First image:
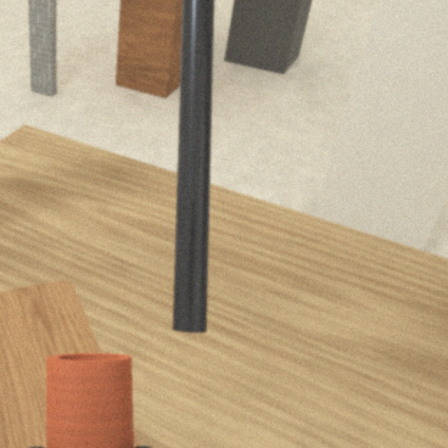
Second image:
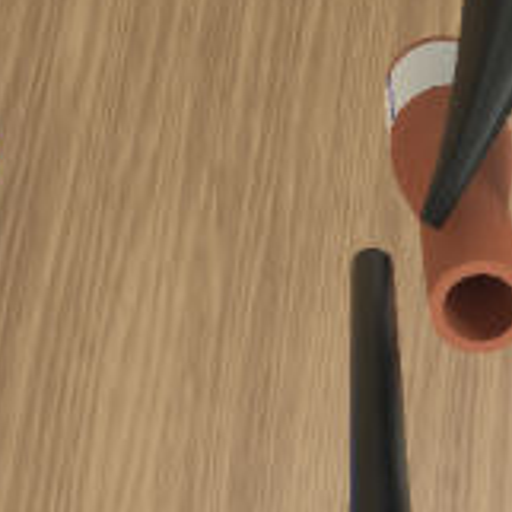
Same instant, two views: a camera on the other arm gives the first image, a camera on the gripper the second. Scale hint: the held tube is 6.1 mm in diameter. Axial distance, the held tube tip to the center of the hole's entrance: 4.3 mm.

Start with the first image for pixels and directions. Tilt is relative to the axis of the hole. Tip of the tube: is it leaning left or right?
Left.
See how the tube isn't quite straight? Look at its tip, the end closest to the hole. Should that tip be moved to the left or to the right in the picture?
Right
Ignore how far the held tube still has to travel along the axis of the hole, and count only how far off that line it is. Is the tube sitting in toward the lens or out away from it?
out
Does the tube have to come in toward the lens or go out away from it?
in
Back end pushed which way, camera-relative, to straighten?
Away from the camera.
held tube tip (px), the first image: (189, 330)
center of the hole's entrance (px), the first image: (89, 357)
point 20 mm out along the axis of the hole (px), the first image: (88, 242)
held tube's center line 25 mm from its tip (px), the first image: (193, 191)
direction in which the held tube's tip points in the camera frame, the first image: [-0.05, 0.99, -0.11]
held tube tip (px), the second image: (372, 267)
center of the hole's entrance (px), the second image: (480, 308)
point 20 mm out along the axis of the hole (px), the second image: (493, 377)
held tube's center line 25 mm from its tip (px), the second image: (374, 338)
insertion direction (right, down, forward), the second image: [0.00, -0.40, 0.92]
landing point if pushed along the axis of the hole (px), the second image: (371, 254)
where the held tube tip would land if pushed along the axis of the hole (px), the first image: (190, 355)
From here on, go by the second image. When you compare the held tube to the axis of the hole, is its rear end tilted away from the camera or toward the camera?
toward
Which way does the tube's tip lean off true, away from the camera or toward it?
Away
